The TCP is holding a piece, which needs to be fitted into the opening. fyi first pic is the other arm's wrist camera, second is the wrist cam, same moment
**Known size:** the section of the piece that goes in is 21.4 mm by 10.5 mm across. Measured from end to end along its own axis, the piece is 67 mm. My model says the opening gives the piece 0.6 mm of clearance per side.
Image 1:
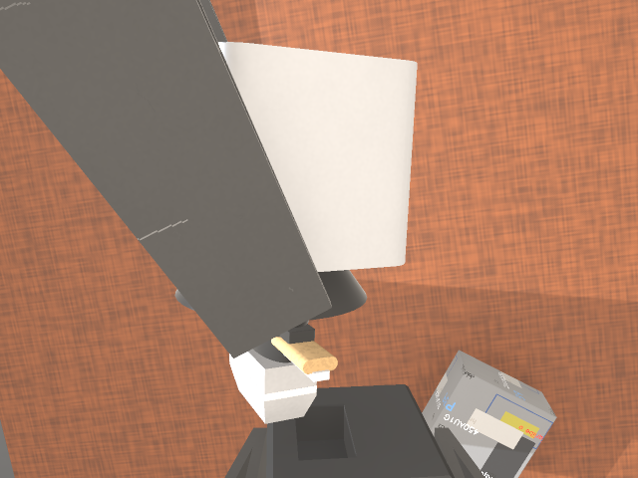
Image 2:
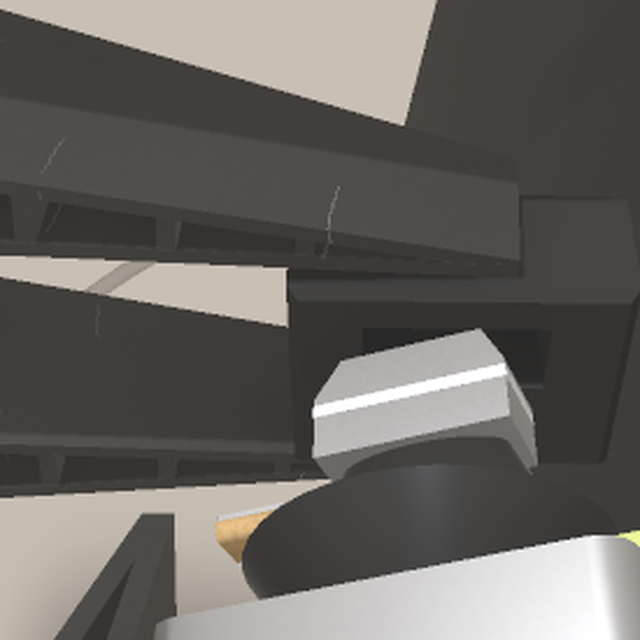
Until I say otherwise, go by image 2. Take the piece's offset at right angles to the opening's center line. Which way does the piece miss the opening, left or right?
left
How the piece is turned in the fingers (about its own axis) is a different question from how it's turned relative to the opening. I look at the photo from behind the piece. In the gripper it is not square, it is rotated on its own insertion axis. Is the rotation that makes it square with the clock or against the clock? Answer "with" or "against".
with
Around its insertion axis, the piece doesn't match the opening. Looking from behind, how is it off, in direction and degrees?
Counter-clockwise by 21°
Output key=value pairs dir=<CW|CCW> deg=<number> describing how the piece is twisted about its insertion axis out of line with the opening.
dir=CCW deg=21
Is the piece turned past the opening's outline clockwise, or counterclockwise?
counterclockwise
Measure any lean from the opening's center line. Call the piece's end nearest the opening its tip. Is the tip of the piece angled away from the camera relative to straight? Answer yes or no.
no
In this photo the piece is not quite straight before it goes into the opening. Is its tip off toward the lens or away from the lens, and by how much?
Toward the lens, 3°
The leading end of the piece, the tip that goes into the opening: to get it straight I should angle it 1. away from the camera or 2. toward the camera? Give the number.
1
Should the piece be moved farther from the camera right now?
Yes
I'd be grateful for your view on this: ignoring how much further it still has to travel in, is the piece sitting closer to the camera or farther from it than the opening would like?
closer
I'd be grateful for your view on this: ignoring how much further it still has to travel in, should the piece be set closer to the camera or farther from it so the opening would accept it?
farther
